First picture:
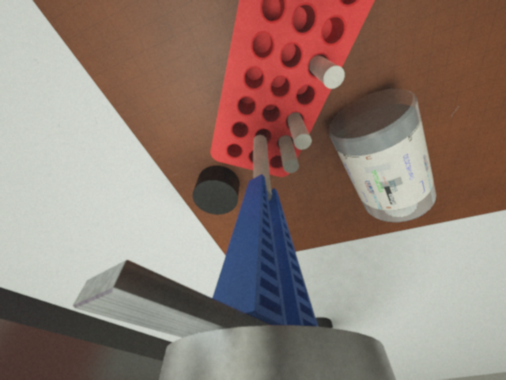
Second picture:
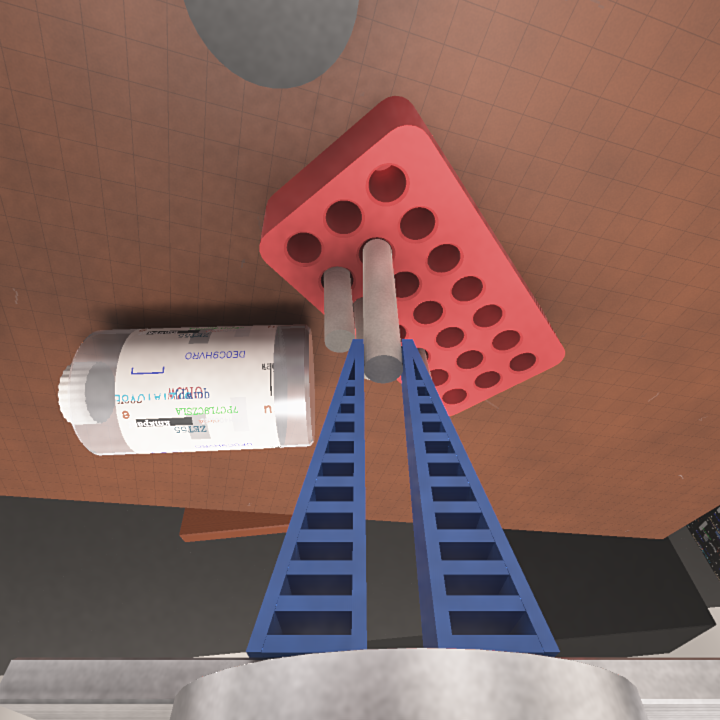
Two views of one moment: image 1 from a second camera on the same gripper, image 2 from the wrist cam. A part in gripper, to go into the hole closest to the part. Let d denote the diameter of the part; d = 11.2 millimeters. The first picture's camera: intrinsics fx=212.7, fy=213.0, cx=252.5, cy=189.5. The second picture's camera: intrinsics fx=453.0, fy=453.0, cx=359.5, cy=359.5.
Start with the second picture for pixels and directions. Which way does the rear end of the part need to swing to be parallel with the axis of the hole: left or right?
right
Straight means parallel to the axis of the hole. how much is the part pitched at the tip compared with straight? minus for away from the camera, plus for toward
-3°
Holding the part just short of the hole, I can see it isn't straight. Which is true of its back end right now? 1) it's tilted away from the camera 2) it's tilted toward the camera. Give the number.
2
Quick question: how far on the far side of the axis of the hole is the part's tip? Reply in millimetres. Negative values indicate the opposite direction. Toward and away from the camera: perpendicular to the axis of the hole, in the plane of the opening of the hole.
-3.4
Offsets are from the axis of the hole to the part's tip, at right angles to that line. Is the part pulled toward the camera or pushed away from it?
pulled
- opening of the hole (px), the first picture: (263,137)
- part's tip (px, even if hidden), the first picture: (259,140)
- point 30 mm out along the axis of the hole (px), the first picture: (264,154)
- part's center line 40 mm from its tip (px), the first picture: (261,169)
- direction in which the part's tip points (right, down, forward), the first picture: [0.00, -0.68, 0.73]
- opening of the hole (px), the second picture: (375,254)
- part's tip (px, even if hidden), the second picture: (377,250)
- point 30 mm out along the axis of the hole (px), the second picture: (383,300)
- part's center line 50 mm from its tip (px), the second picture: (381,332)
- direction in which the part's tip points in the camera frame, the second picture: [0.00, -0.68, 0.73]
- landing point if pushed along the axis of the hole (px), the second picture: (376,247)
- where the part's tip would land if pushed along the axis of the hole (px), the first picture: (259,139)
